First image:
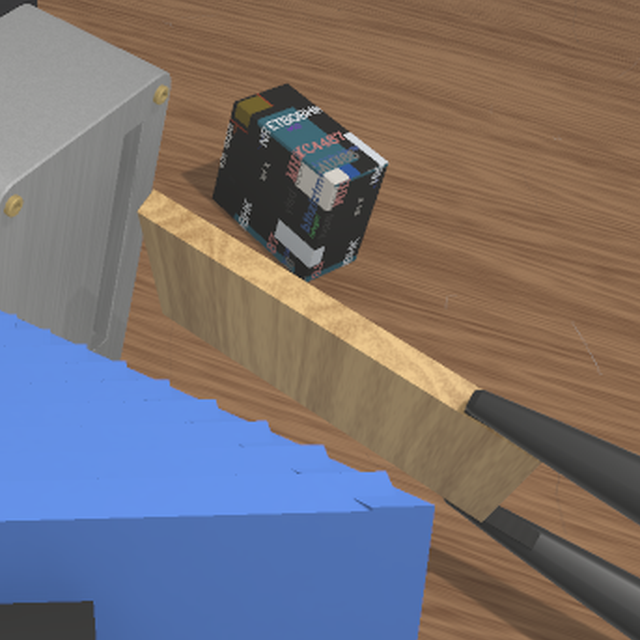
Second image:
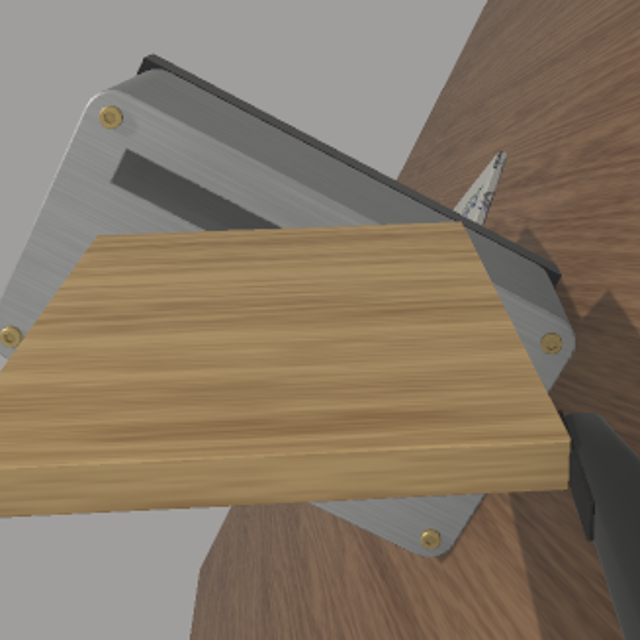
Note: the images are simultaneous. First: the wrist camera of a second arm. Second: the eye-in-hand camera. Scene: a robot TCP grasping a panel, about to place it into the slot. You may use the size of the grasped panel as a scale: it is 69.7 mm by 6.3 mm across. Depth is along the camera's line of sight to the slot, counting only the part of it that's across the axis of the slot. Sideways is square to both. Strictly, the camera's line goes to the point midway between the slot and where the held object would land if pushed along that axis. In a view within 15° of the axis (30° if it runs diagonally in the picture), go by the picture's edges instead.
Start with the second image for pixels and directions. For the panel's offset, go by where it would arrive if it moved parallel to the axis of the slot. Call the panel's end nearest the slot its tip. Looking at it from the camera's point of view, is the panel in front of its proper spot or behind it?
front

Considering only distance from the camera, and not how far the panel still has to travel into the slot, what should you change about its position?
Move it farther from the camera

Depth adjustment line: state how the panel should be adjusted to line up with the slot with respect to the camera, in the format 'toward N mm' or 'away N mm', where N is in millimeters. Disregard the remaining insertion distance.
away 4 mm

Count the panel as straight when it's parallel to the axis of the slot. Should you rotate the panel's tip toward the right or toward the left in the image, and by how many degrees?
Toward the right, 5°

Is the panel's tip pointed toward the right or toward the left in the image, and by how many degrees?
Toward the left, 5°

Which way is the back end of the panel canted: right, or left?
It's canted right.

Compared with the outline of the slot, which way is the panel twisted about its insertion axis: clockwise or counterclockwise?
It's twisted counterclockwise.

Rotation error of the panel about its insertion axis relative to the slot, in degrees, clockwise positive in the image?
-29

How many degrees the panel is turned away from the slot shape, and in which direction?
29° counterclockwise
